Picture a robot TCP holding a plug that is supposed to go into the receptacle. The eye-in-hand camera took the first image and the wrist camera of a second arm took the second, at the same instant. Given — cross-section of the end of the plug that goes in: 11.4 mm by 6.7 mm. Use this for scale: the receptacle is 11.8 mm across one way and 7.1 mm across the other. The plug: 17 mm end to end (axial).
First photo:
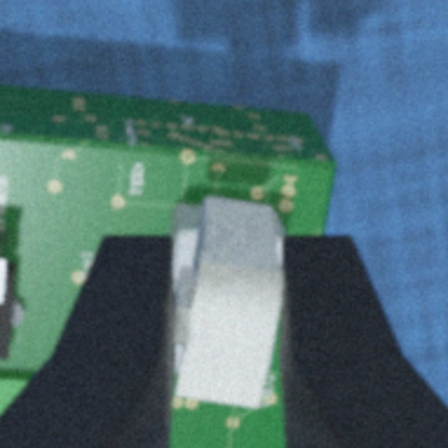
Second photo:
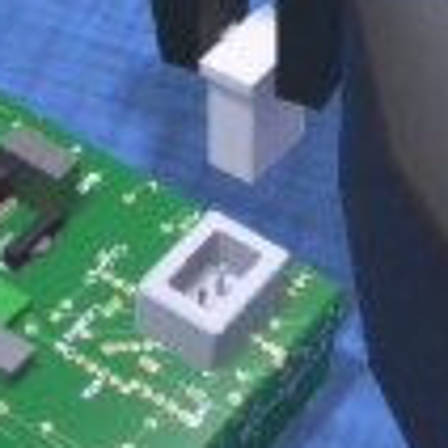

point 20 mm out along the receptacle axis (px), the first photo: [249, 399]

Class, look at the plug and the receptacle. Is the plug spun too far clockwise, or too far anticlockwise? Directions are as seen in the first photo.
clockwise

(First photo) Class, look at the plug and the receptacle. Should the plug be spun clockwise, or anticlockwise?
anticlockwise
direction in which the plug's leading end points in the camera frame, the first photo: [-0.01, -0.40, 0.92]
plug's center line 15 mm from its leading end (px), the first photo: [230, 326]

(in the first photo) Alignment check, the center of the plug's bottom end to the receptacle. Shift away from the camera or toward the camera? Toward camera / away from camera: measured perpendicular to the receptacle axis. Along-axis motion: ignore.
away

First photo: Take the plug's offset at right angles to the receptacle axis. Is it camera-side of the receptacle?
Yes.
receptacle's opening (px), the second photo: [214, 268]
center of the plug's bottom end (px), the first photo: [229, 254]
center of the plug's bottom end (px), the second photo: [256, 148]

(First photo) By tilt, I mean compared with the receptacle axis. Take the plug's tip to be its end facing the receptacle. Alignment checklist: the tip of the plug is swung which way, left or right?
right
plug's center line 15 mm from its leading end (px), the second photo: [257, 55]
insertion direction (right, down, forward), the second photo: [-0.08, 0.76, 0.65]
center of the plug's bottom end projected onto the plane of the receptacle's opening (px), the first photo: [216, 212]
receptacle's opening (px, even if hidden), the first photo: [224, 306]
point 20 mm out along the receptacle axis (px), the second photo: [232, 154]
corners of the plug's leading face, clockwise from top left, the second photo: [207, 163], [260, 112], [305, 134], [252, 186]

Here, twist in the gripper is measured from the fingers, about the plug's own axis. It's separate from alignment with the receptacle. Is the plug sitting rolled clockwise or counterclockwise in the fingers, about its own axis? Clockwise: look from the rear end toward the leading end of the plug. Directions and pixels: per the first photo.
clockwise
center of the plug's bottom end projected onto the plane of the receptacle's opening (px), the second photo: [246, 210]

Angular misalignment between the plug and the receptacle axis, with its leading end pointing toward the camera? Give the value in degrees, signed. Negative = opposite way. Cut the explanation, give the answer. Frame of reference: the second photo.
1
